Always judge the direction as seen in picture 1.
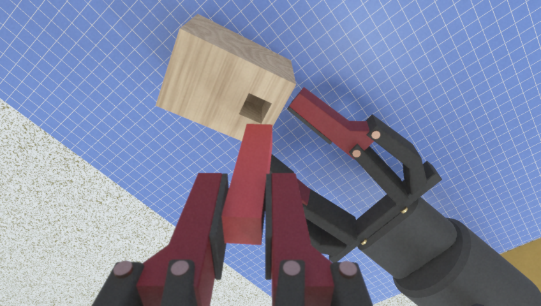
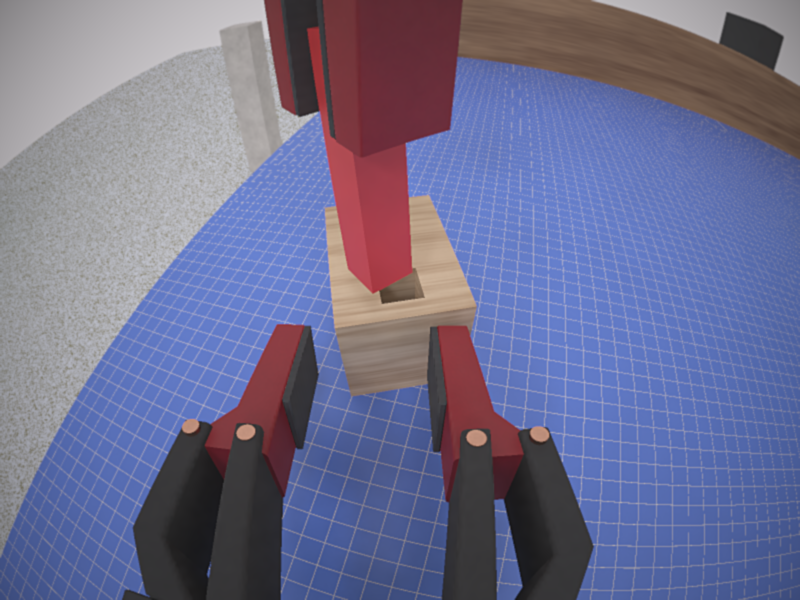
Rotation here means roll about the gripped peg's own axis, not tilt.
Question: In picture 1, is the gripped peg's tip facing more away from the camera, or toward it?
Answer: away
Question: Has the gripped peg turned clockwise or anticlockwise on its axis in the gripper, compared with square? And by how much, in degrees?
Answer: 0°
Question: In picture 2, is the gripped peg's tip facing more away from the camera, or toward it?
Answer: away
